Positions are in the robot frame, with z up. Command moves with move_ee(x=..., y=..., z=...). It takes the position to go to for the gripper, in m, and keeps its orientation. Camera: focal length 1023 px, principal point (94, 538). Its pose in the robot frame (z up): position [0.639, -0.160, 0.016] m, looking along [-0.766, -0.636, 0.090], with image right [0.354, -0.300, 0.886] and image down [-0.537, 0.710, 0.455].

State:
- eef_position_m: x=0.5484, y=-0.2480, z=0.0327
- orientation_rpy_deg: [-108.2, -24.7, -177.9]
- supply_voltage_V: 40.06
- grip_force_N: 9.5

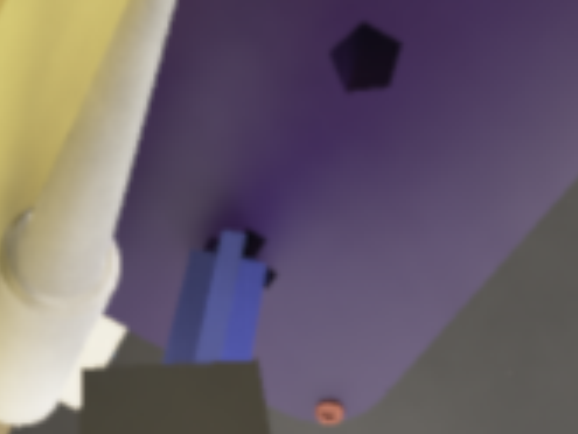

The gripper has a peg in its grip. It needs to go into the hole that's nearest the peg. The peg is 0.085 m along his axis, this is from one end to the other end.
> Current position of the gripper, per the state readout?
x=0.5484, y=-0.2480, z=0.0327
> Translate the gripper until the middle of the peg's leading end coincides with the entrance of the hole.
move_ee(x=0.5483, y=-0.2503, z=0.0344)
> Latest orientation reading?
[-108.2, -24.7, -177.9]
